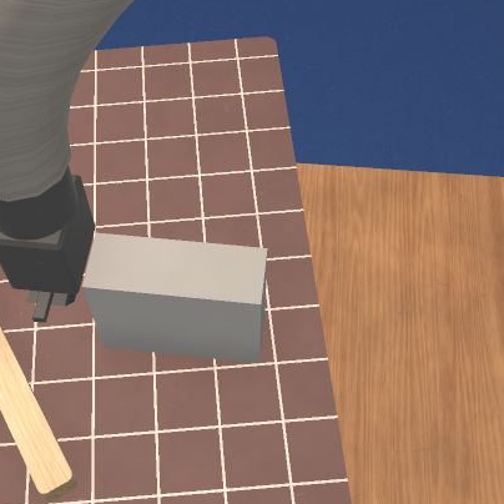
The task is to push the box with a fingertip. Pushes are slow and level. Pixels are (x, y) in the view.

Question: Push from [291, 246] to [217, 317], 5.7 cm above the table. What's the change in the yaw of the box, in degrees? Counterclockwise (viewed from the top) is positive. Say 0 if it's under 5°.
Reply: -37
